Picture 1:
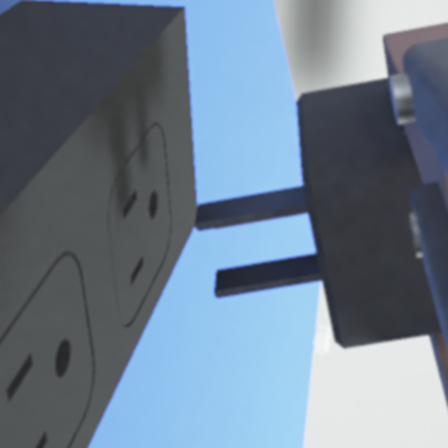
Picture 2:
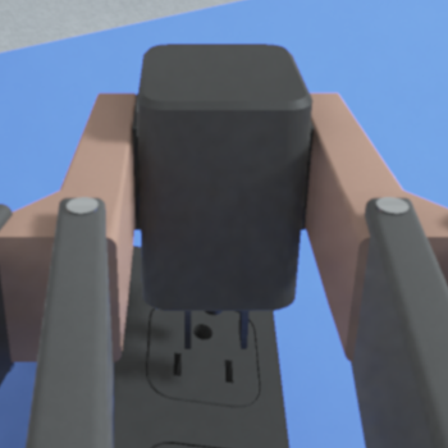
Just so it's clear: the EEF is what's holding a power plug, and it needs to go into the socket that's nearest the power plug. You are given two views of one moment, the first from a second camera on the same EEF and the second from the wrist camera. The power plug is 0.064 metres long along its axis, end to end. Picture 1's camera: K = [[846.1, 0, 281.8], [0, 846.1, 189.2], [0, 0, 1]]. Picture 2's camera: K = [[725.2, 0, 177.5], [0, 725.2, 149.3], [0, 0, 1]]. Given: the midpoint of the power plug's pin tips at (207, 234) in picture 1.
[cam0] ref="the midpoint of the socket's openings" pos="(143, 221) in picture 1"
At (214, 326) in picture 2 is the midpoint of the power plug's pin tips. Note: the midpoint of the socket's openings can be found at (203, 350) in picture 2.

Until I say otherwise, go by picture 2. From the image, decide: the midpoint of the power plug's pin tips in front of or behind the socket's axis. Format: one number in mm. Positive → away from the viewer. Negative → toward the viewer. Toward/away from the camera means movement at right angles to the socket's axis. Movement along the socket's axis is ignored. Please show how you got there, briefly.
Picture 2: tip at (214, 326), socket at (203, 350)
Picture 1: tip at (207, 234), socket at (143, 221)
Let g be the gap along the axis, d the offset away from picture 2's camera, and s the offset to the right in picture 2
s ≈ 0.7 mm
In picture 2 it looks 6.1 mm out along the axis: 0.65 g + 0.76 d = 6.1
In picture 1 it looks 10.6 mm out along the axis: 0.95 g + 0.28 d + 0.09 s = 10.6
Solving: g = 11.7 mm, d = -2.0 mm
=> -2.0
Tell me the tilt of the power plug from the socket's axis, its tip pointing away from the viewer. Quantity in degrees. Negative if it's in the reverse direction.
-7
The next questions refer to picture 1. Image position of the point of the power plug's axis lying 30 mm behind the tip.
(389, 203)
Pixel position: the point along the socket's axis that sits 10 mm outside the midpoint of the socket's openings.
(201, 226)
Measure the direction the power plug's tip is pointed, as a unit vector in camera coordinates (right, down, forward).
[-0.98, 0.17, 0.08]
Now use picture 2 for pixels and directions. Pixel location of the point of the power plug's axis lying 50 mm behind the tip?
(219, 134)
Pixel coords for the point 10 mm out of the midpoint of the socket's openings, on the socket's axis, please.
(211, 324)
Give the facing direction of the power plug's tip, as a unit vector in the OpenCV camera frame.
[0.00, 0.90, 0.44]
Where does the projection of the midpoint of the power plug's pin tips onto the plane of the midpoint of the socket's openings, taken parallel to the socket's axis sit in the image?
(204, 357)
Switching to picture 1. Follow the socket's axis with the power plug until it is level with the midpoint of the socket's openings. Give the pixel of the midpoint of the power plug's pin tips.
(139, 229)
